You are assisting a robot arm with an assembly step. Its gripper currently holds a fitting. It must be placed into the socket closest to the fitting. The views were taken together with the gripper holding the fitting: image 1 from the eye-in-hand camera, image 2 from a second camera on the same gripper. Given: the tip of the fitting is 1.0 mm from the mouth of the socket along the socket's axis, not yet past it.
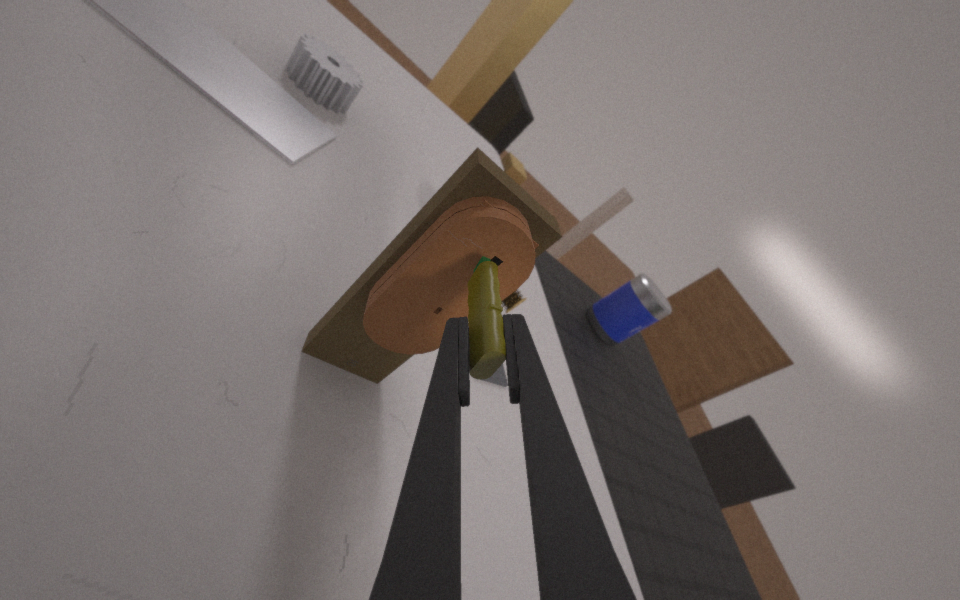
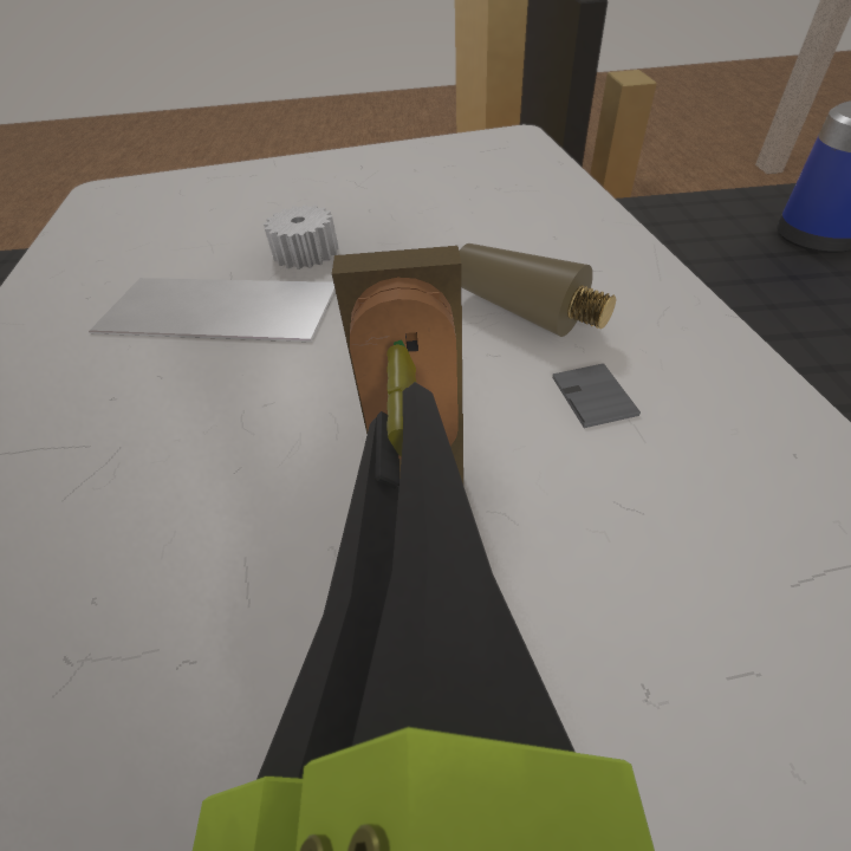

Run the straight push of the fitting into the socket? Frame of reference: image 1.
Not yet. Roll the fitting 16° clockwise, as seen from its rear end. Shift the fitting 2 mm right and 1 mm to the far side. Then slide it straight in.

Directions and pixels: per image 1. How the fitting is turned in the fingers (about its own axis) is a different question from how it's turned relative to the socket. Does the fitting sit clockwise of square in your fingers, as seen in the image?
Yes

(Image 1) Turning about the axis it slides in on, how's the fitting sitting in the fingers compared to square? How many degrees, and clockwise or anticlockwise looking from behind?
30 degrees clockwise
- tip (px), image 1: [481, 264]
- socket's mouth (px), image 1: [491, 265]
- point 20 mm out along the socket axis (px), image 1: [496, 324]
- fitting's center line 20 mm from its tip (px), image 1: [485, 324]
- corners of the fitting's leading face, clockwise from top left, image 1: [482, 255], [490, 258], [481, 272], [473, 269]
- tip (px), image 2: [401, 348]
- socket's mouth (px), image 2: [412, 342]
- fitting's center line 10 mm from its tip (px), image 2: [402, 375]
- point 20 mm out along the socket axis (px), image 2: [414, 399]
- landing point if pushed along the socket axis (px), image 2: [401, 345]
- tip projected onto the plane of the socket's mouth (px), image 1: [481, 261]
